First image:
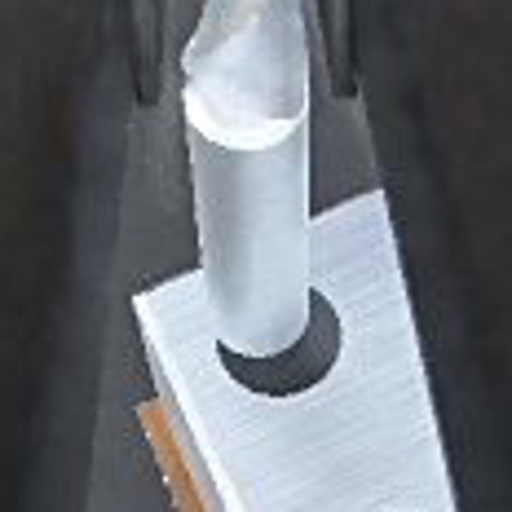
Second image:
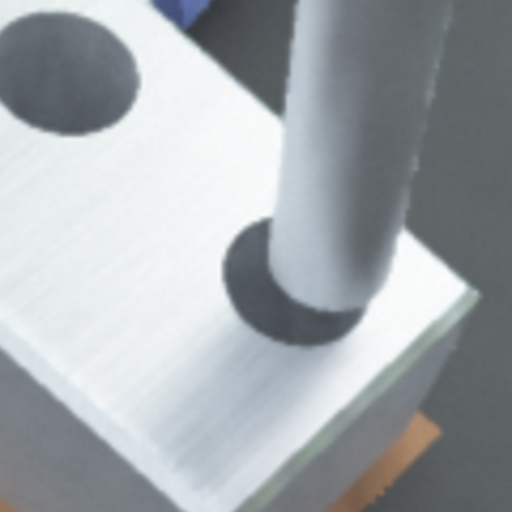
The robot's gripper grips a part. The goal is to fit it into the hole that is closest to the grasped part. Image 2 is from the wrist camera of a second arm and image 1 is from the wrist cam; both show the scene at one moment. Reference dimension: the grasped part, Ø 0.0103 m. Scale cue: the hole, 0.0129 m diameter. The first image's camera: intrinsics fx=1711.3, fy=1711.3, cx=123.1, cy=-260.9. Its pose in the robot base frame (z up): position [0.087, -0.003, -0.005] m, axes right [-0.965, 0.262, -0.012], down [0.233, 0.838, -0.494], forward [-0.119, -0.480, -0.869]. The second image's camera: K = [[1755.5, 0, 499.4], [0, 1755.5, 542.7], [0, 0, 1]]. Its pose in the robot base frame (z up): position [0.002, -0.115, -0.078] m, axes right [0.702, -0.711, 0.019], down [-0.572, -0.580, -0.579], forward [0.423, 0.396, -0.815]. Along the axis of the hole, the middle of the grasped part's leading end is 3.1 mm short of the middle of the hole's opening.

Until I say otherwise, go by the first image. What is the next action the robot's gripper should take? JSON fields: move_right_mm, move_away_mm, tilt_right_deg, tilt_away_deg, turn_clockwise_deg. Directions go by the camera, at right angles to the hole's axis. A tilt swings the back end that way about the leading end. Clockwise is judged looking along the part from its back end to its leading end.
{"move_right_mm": 1.6, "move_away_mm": -1.3, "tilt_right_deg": -3, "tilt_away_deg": 6, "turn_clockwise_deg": 0}

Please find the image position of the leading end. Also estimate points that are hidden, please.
(258, 310)

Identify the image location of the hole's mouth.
(278, 336)

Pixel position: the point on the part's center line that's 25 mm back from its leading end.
(251, 194)

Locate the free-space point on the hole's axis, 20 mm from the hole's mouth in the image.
(260, 228)

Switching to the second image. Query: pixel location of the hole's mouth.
(297, 279)

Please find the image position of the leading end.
(329, 265)

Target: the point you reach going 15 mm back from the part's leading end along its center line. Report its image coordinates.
(349, 150)

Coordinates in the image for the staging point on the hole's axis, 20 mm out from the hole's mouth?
(348, 142)

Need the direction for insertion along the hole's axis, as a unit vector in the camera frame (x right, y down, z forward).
[-0.29, 0.38, 0.88]

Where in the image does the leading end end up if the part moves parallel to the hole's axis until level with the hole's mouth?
(322, 284)

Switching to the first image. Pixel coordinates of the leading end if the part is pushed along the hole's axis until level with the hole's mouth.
(260, 326)
